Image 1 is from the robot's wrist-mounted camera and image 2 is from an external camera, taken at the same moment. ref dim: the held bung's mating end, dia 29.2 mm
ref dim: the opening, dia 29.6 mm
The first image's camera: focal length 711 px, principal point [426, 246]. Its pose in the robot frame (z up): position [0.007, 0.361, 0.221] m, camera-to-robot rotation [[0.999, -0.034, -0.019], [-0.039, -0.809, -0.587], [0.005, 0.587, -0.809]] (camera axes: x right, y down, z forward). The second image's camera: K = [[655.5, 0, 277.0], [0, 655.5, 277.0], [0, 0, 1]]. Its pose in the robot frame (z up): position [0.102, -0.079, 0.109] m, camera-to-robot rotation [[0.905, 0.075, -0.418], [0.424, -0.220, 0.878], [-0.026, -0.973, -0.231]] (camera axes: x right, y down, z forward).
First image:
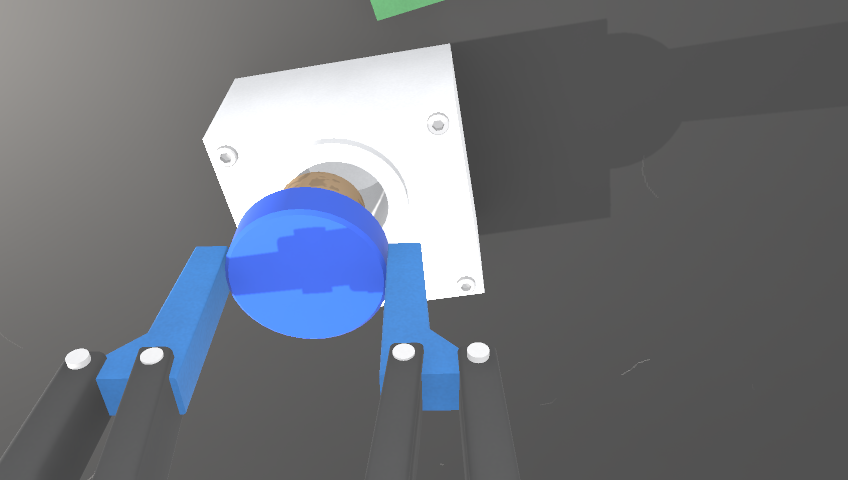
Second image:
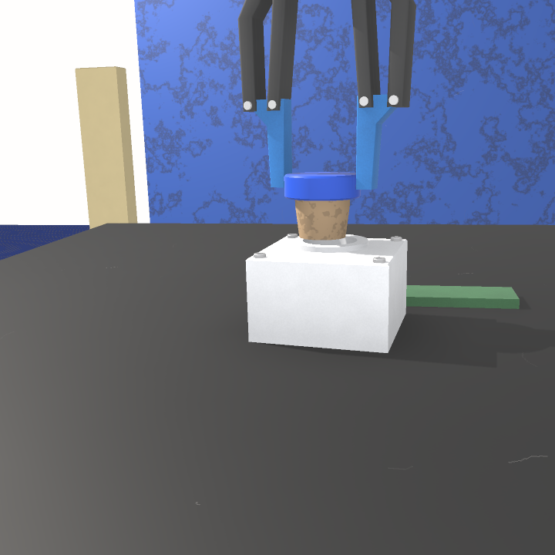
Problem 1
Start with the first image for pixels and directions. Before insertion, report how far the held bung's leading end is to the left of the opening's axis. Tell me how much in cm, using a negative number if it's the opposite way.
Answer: 0.42
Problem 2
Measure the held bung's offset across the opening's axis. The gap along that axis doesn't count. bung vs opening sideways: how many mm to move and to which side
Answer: 4.2 mm, right
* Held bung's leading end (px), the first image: [322, 210]
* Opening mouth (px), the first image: [337, 206]
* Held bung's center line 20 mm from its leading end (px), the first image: [313, 249]
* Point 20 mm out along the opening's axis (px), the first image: [330, 246]
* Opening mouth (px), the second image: [330, 240]
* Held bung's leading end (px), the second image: [322, 236]
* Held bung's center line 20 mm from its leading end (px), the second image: [322, 199]
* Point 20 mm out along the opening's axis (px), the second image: [329, 203]
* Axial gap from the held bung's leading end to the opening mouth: 0.17 cm
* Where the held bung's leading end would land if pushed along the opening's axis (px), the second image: [322, 239]
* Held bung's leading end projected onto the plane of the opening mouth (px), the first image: [322, 206]
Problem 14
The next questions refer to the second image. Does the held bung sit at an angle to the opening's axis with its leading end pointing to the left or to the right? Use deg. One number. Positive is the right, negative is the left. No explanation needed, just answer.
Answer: -1
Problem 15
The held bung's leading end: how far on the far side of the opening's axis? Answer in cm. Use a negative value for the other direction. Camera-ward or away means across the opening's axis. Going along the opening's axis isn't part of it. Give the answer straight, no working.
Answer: 0.15
